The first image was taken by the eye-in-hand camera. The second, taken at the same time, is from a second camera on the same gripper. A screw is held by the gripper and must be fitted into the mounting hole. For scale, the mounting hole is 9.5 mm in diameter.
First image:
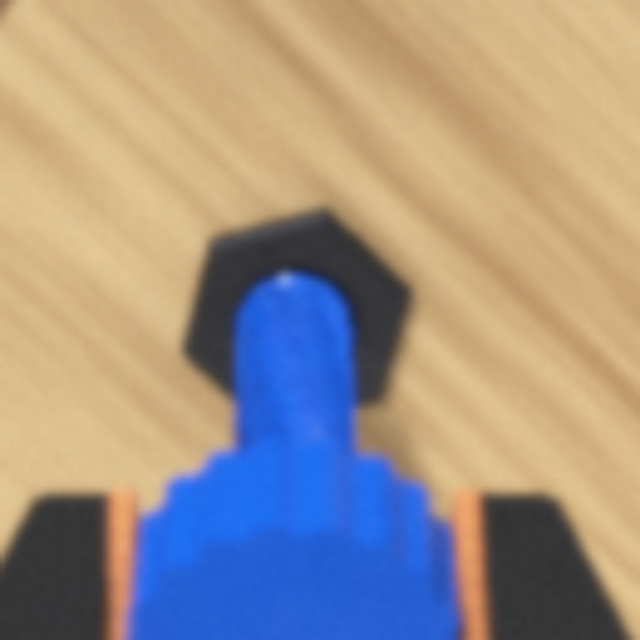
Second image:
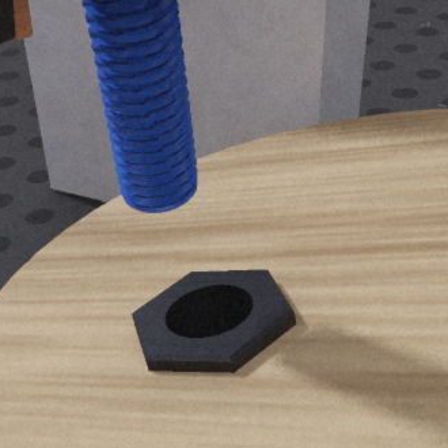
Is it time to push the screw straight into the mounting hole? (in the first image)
No. Swing the screw's rear end 14° closer to the camera, pivoting on its leading end. Move the screw 4.9 mm farther from the camera. Then guide it straight in.
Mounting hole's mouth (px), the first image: (296, 326)
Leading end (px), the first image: (294, 321)
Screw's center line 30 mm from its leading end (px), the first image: (294, 609)
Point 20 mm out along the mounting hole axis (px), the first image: (296, 427)
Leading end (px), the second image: (160, 189)
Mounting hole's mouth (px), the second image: (208, 310)
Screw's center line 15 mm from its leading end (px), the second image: (137, 49)
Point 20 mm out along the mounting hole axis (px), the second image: (164, 131)
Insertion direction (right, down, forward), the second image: [0.27, 0.74, 0.62]
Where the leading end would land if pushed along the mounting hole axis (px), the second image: (187, 292)
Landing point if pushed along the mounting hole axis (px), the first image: (294, 264)
